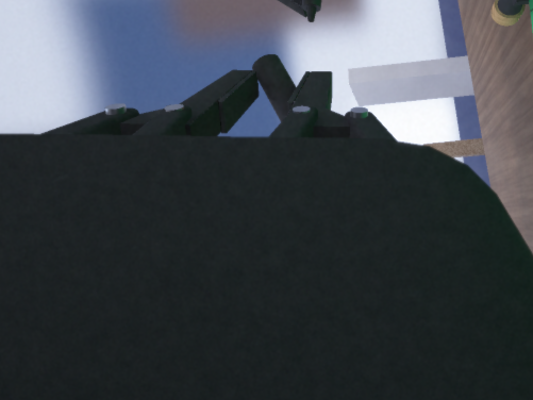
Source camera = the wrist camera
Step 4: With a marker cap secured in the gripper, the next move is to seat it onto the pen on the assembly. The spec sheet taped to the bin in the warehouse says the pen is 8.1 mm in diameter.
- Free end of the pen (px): (310, 20)
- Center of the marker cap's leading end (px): (265, 63)
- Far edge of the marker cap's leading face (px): (267, 70)
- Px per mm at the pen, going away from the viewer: 1.1
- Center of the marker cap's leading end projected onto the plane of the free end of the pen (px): (268, 29)

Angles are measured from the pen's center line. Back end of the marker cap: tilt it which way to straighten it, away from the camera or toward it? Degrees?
Away from the camera, 16.6°

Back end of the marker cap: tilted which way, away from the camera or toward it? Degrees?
Toward the camera, 16.6°

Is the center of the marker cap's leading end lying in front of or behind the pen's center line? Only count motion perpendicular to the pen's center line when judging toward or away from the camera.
Behind

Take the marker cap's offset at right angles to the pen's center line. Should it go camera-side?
Yes.

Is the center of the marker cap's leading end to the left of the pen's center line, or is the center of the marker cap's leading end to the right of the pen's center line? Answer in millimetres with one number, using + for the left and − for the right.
16.4

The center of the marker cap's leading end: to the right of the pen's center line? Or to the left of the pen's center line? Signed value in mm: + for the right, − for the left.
-16.4

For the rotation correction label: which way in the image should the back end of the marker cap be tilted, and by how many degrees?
Left, 29.1°

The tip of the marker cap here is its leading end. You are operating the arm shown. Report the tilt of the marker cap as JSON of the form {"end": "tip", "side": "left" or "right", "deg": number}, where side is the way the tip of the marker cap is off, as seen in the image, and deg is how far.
{"end": "tip", "side": "left", "deg": 29.1}
